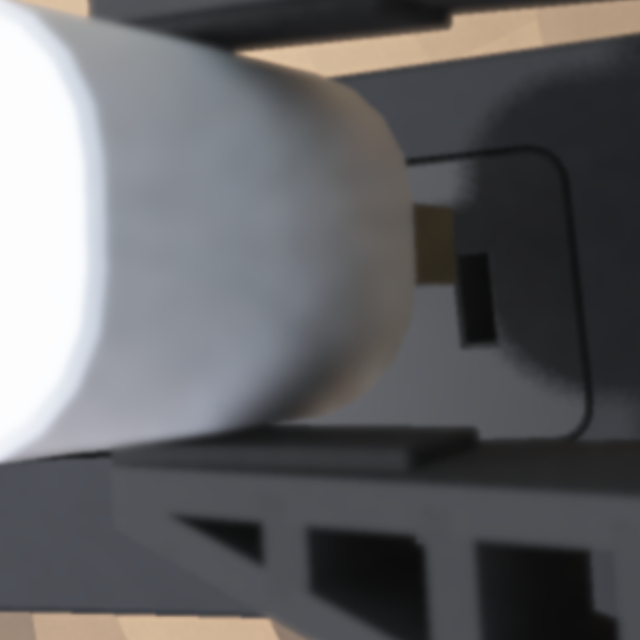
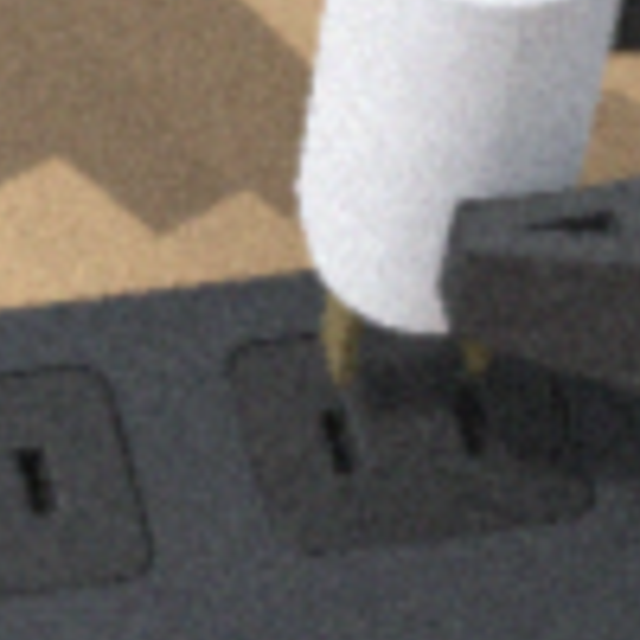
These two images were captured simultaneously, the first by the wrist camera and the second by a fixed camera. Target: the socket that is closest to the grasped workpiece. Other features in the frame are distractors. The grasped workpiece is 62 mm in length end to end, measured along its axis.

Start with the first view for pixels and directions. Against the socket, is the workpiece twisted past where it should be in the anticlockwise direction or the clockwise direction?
clockwise

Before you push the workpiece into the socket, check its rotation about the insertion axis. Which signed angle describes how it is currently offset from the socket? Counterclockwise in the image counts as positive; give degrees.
-2°

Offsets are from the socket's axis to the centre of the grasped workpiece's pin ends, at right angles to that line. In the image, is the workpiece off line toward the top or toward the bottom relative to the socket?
Toward the top

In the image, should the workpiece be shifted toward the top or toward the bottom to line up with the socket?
Toward the bottom

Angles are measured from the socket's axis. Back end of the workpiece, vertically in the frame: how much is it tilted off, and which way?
3°, up
